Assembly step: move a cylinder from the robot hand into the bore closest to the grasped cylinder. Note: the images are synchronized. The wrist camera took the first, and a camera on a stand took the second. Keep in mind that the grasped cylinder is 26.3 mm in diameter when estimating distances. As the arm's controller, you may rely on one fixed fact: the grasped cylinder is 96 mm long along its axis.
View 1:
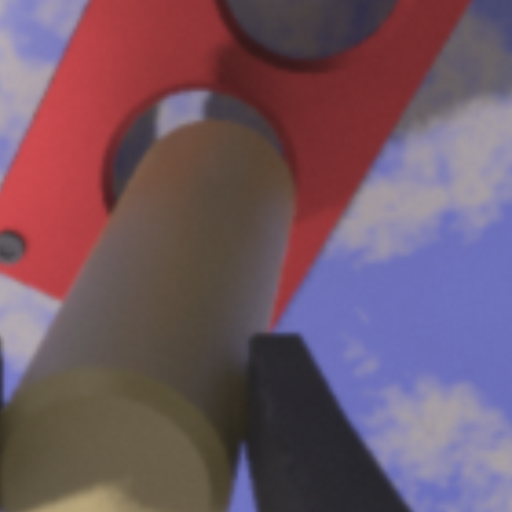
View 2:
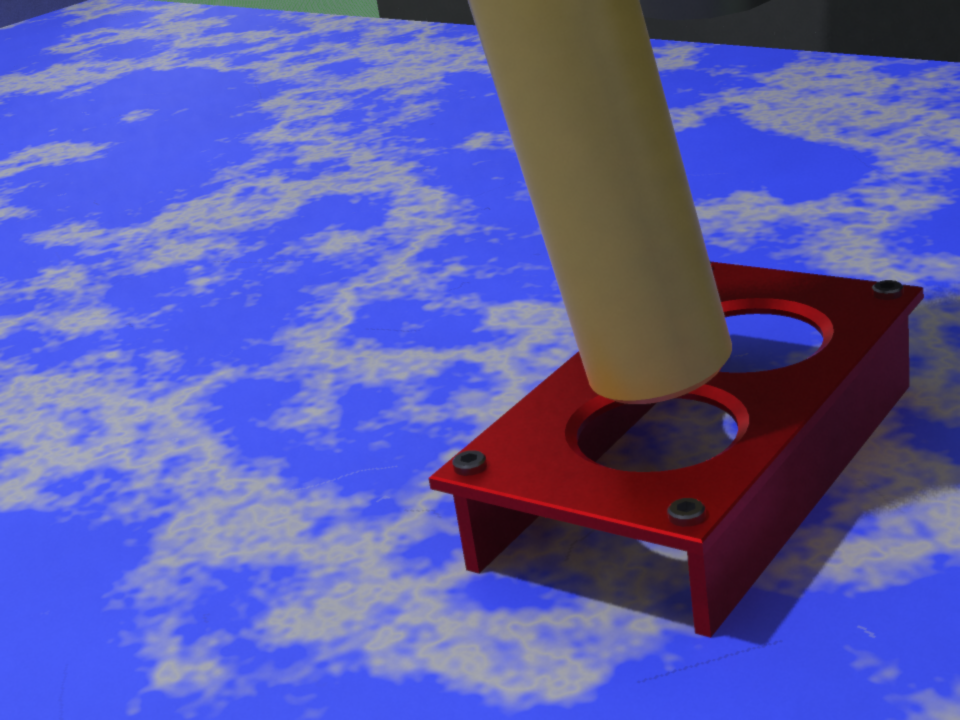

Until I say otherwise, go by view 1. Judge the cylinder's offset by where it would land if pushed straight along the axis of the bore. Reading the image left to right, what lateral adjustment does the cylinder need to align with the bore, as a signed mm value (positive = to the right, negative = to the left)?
-2.2 mm
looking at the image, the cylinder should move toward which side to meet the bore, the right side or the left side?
the left side
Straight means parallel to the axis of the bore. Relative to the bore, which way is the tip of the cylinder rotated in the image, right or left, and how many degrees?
Right, 9 degrees
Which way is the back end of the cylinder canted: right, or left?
It's canted left.
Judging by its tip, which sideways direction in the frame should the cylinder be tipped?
Left
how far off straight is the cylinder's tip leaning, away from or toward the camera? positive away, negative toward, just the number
+2°
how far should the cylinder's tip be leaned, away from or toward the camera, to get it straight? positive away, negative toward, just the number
-2°
